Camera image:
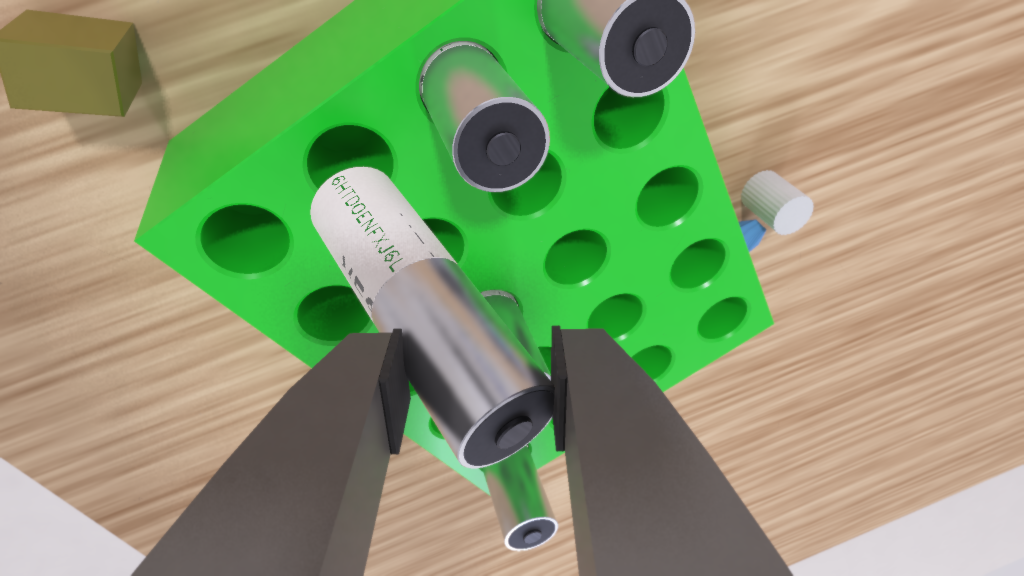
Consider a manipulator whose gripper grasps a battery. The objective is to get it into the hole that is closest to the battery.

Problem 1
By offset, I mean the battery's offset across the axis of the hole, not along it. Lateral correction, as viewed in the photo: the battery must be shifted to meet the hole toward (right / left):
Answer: Right

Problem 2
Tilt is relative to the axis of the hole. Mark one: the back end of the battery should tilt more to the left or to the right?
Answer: left

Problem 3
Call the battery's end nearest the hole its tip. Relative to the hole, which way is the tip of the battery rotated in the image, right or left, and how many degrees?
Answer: Left, 16.1 degrees

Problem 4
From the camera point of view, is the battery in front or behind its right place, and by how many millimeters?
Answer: Behind, 1.2 mm

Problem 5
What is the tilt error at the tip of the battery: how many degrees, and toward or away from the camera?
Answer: 8.9° toward the camera

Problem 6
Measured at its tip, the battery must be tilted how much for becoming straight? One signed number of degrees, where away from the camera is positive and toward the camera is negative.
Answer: +8.9°
